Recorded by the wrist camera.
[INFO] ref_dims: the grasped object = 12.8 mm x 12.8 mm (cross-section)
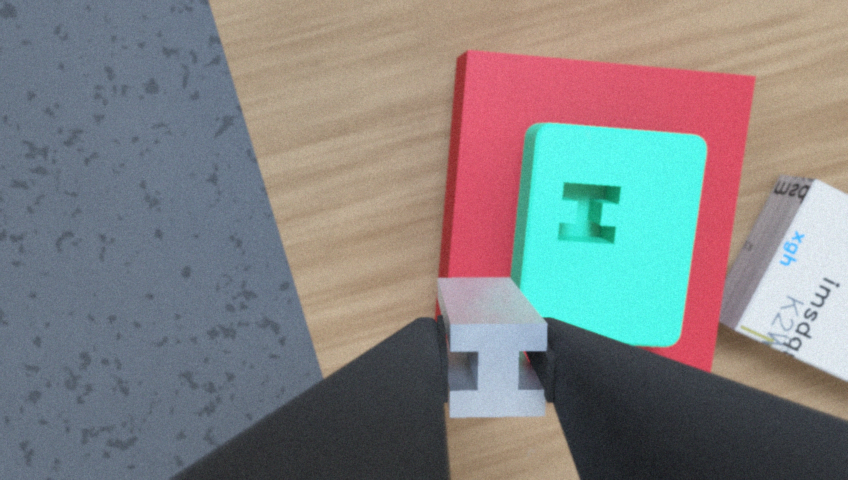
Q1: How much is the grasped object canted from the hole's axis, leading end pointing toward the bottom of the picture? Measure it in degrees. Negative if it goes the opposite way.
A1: 2
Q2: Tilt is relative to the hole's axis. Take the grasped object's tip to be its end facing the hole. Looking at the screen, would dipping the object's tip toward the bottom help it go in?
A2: No
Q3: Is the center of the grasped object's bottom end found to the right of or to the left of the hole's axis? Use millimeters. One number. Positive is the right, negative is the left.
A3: -30.8
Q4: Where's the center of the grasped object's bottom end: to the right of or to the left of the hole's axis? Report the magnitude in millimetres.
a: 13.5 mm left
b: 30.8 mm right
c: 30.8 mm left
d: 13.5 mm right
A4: c
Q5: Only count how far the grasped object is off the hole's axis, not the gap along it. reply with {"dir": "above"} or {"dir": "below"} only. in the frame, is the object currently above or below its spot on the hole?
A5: {"dir": "below"}
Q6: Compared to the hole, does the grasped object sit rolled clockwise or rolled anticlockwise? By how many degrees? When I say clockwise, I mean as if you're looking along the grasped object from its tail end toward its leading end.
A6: anticlockwise, 5°
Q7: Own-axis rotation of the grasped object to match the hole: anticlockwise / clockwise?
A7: clockwise
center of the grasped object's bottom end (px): (473, 312)
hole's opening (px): (589, 213)
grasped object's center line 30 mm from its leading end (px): (496, 365)
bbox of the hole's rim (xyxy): [557, 182, 620, 244]
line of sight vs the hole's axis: 19°
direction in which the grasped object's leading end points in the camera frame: [-0.03, -0.14, 0.99]
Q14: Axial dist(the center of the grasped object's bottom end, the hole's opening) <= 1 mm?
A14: no
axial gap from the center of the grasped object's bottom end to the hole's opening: 32.0 mm
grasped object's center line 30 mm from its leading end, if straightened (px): (506, 372)
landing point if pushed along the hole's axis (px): (452, 274)
